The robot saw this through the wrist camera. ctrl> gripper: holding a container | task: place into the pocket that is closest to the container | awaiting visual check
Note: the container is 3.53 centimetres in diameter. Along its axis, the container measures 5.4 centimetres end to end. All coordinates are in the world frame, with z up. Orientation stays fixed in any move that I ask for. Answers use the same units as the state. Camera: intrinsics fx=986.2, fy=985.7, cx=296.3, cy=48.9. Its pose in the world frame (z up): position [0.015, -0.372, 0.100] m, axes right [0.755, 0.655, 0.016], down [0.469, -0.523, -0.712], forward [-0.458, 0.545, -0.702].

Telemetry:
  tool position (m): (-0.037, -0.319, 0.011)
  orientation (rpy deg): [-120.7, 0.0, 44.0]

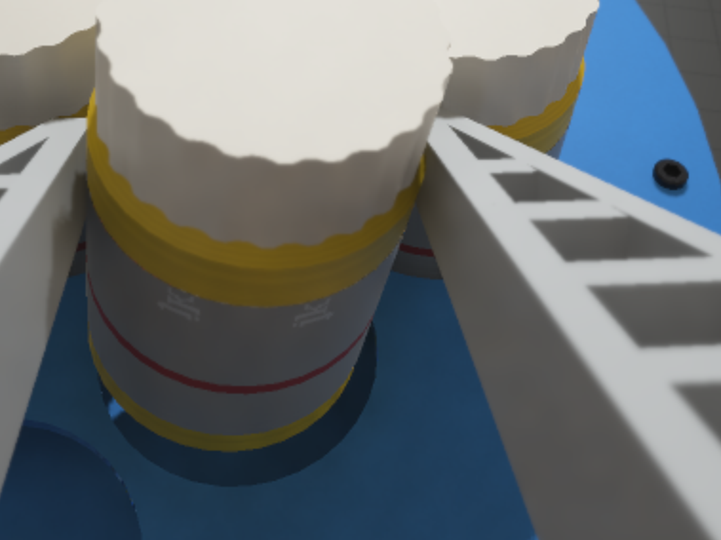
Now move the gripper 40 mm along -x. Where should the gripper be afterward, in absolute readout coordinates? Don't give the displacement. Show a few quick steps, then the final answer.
Now at (-0.037, -0.319, 0.011)
Move by (-0.040, 0.000, 0.000)
x: -0.037 - 0.040 = -0.077
y: -0.319 + 0.000 = -0.319
z: 0.011 + 0.000 = 0.011
Answer: (-0.077, -0.319, 0.011)
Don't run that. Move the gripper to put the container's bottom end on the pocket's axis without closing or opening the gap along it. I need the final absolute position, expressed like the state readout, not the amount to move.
(-0.035, -0.319, 0.011)
